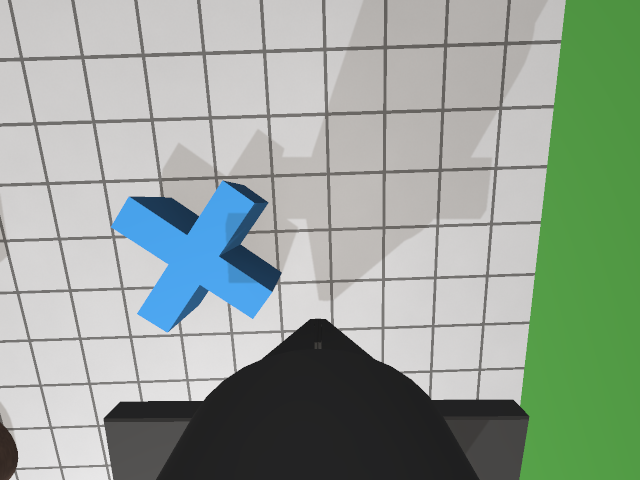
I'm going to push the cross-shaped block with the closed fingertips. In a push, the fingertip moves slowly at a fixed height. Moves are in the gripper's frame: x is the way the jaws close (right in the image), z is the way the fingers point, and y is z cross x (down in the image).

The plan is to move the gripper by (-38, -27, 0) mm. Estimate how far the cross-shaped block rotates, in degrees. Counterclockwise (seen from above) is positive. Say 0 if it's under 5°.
0

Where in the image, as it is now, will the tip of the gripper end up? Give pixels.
(243, 273)

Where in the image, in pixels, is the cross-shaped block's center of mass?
(208, 253)

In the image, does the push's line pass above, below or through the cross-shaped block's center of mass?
Through it

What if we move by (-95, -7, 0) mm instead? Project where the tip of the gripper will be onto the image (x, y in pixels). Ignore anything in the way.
(133, 311)
